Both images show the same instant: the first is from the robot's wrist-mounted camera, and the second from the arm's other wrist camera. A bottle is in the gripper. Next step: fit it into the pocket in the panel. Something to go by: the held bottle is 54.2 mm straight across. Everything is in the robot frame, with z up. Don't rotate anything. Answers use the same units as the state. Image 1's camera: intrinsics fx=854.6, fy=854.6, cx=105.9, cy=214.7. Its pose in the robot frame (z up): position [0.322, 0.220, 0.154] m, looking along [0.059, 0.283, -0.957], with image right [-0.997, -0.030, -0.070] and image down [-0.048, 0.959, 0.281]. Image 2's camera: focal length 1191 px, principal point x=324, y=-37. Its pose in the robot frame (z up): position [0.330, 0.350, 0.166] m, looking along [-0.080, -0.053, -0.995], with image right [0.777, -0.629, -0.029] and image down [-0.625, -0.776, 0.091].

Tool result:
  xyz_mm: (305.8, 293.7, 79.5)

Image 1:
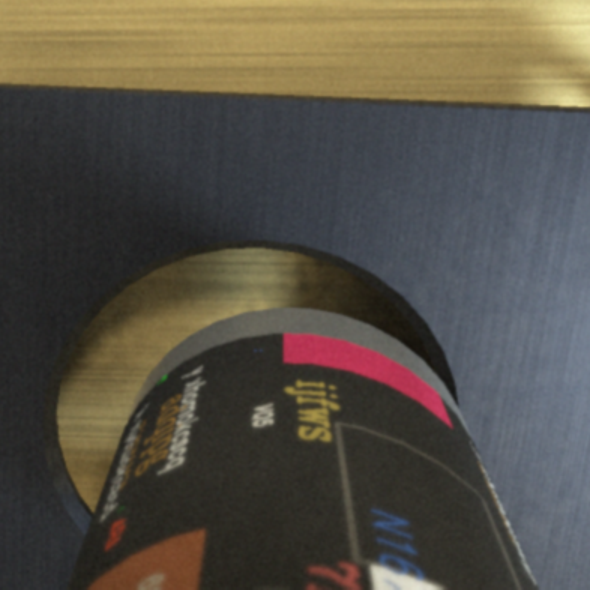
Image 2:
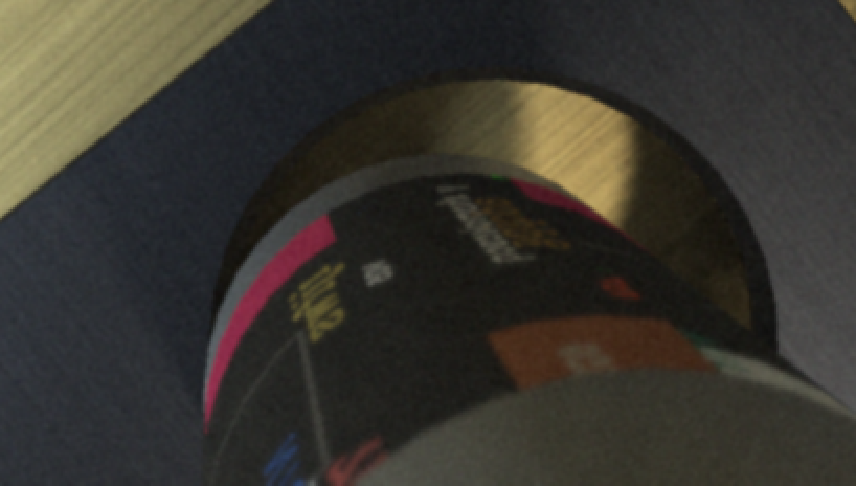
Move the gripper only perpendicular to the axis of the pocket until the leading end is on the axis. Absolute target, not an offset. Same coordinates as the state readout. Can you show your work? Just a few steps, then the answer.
Now at (305.8, 293.7, 79.5)
Move by (6.9, -2.2, 0.0)
x: 305.8 + 6.9 = 312.7
y: 293.7 - 2.2 = 291.5
z: 79.5 + 0.0 = 79.5
Answer: (312.7, 291.5, 79.5)
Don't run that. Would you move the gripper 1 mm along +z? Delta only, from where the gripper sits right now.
(0.0, 0.0, 1.0)
